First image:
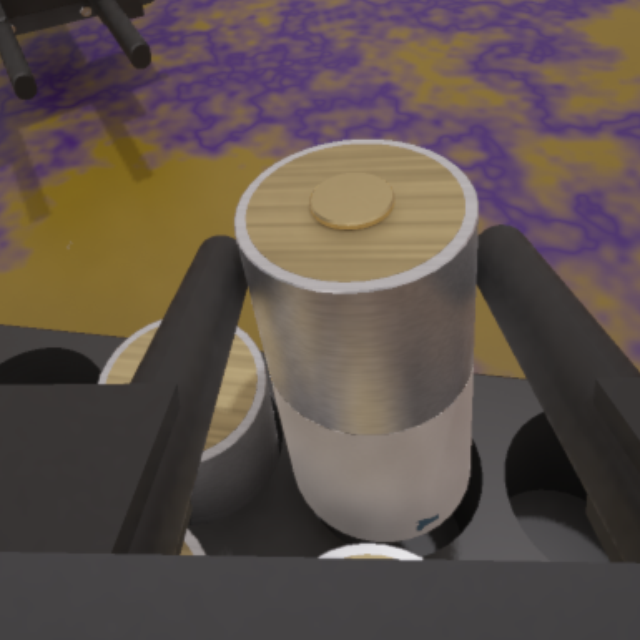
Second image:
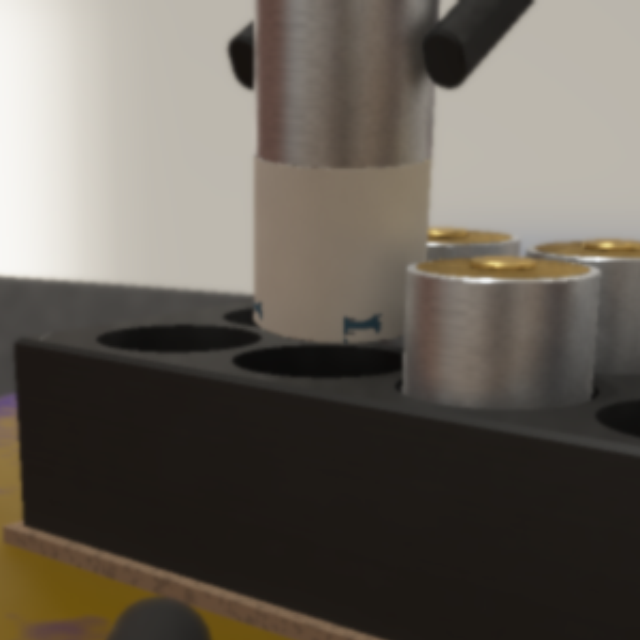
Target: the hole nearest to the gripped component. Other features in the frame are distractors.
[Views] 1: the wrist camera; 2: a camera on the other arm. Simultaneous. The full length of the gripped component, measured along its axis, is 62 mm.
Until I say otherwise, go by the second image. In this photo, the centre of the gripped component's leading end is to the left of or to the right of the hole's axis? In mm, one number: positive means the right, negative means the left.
3.0
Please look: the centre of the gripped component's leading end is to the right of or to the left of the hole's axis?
Right
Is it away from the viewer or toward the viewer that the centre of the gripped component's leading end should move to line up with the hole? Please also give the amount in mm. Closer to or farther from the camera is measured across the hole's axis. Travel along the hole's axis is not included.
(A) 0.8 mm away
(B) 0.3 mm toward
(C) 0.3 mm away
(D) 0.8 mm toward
D
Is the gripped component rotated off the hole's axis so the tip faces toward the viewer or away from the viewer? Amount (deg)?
Away, 7°
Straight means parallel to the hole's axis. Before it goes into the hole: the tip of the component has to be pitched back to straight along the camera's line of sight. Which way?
Toward the lens
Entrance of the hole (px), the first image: (389, 462)
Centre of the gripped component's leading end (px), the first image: (379, 454)
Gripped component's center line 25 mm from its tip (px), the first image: (370, 371)
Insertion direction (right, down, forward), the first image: [0.11, 0.73, 0.67]
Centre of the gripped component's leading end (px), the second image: (338, 320)
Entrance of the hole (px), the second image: (322, 360)
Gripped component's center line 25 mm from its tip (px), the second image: (341, 190)
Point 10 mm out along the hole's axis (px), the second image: (323, 309)
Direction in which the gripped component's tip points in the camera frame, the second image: [0.00, 0.92, 0.40]
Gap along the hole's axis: 7.8 mm
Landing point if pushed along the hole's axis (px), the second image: (337, 359)
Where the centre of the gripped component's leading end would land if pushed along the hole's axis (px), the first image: (378, 473)
